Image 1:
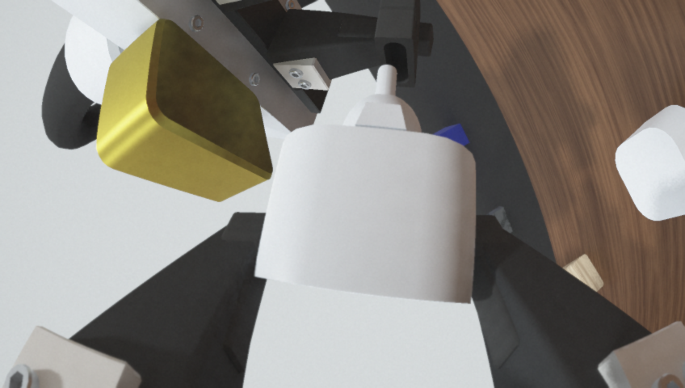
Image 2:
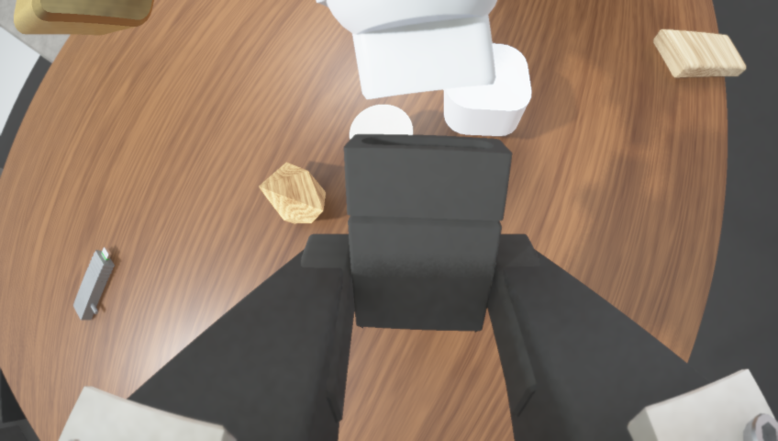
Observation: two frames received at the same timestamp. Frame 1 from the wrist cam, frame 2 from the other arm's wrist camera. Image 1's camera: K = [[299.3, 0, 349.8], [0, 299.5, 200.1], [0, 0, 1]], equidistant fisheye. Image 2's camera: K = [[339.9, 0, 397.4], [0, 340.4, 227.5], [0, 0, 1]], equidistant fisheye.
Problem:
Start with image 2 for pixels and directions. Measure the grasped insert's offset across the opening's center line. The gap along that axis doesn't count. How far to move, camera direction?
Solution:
2 mm away from the camera.
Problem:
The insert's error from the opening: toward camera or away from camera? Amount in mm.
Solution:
Toward camera, 2 mm.
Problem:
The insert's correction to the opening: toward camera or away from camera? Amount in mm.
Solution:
Away from camera, 2 mm.
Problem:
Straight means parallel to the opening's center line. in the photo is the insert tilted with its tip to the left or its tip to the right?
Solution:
right
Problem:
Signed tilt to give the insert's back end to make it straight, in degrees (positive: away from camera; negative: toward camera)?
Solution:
-3°
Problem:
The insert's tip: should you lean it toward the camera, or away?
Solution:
away
